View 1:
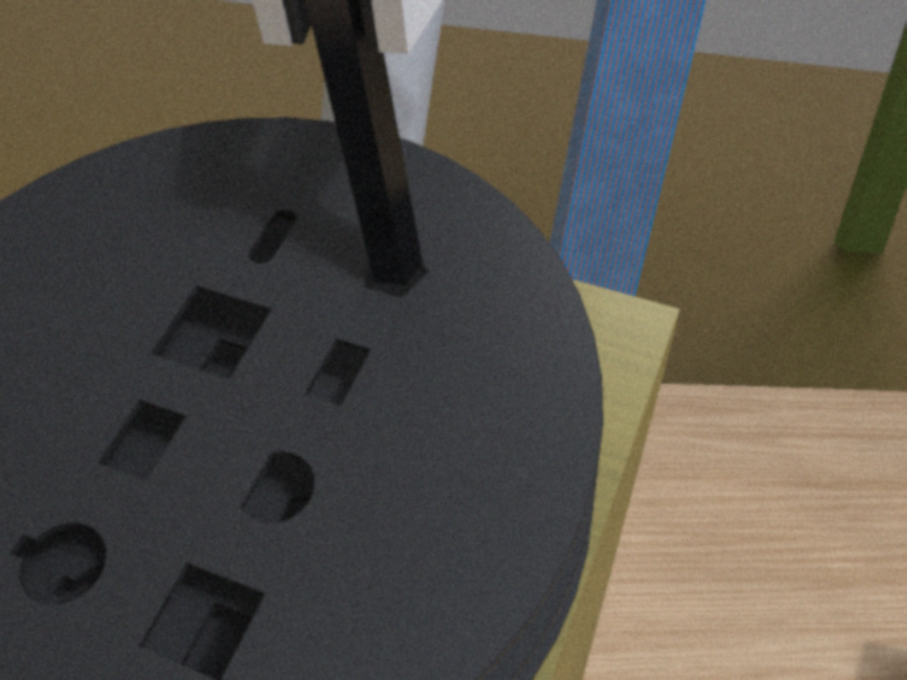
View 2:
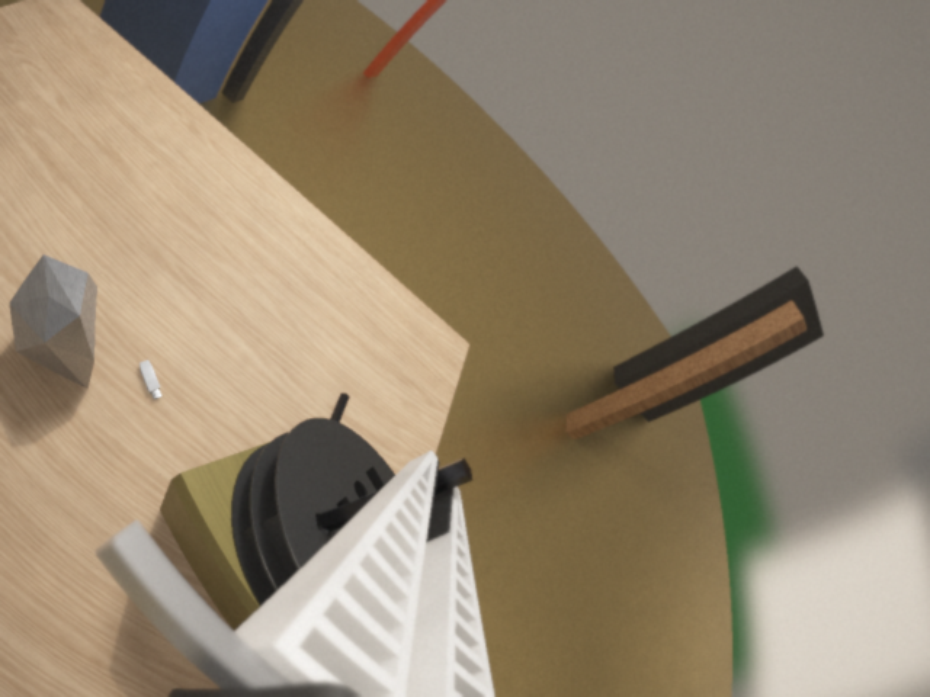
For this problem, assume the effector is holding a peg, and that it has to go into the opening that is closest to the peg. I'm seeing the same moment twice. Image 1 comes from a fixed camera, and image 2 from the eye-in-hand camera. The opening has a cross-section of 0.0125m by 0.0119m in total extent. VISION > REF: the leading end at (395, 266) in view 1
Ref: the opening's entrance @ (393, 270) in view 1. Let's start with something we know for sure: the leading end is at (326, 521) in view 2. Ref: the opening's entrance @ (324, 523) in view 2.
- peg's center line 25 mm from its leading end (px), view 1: (374, 172)
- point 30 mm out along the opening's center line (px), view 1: (374, 165)
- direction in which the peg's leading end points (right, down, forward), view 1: [0.10, 0.63, 0.77]
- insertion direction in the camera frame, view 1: [0.06, 0.57, 0.82]
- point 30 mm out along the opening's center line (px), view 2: (372, 501)
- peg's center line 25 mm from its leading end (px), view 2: (366, 507)
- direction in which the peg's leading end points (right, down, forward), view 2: [-0.88, 0.44, 0.16]
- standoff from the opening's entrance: 1.6 mm
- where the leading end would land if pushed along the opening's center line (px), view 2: (323, 522)
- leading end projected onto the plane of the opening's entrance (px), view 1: (396, 271)
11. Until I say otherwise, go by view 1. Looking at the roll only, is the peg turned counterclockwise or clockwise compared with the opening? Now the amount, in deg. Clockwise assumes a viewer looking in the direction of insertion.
12 degrees counterclockwise
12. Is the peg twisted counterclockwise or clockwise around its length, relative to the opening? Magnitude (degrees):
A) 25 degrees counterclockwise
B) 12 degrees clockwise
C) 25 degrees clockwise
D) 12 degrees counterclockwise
D
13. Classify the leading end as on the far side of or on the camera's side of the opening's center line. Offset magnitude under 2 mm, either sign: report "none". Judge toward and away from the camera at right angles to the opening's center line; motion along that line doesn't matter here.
none
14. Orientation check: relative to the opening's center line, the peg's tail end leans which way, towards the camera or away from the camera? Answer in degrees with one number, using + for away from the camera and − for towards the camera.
5
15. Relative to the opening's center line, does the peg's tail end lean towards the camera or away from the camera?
away
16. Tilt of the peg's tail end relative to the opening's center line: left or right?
left
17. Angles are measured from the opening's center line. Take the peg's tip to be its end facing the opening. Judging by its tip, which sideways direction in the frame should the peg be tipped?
Left
